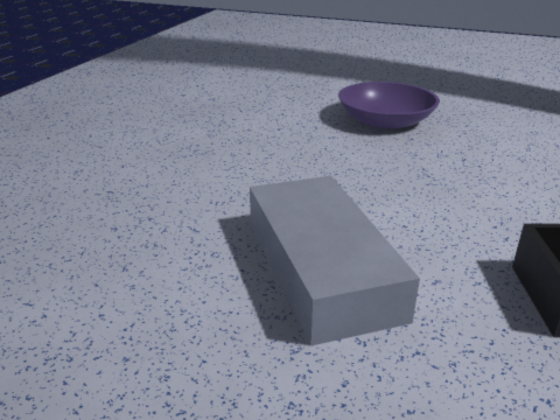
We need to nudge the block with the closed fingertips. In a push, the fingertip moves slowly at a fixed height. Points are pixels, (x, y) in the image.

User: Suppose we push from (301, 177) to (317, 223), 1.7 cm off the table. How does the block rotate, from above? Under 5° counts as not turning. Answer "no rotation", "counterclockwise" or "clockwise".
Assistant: no rotation
